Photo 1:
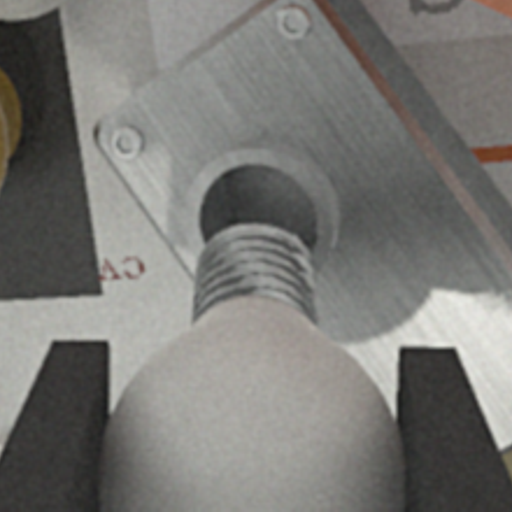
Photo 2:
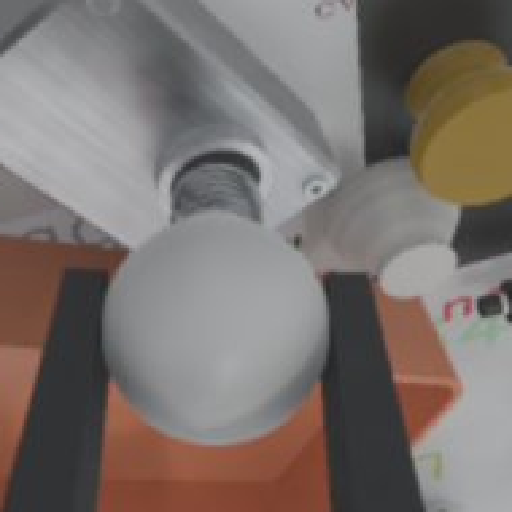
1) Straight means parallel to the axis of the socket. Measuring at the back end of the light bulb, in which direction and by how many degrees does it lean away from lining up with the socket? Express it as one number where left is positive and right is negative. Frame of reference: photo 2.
+9°
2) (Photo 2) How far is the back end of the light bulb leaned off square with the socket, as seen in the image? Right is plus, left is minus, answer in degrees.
-9°
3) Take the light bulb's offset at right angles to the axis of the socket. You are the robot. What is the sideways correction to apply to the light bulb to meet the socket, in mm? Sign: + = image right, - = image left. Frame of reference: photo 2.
+0.8 mm
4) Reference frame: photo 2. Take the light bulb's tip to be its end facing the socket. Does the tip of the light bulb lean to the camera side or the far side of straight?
It leans to the far side, by 18°.
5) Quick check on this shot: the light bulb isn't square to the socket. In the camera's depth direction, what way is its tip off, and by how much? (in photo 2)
Away from the camera, 18°
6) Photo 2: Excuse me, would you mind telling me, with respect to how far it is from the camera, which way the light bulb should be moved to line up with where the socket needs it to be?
Farther from the camera
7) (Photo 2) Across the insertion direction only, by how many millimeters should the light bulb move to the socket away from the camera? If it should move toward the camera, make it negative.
+4.1 mm
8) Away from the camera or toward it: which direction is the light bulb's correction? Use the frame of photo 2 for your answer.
Away from the camera.
